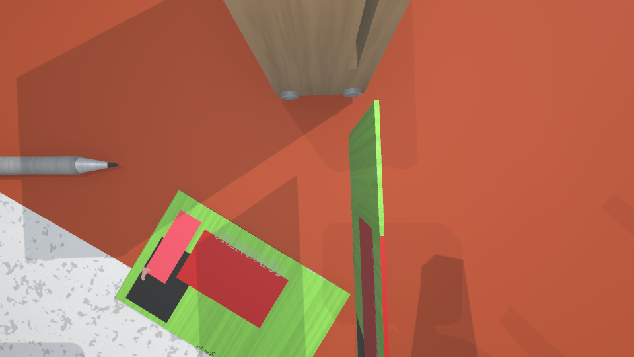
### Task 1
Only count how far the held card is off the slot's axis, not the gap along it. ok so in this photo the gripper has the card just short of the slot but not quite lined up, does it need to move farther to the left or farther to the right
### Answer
farther to the right

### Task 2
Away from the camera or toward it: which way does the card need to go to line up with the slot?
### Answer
toward

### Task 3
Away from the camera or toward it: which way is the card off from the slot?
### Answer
away
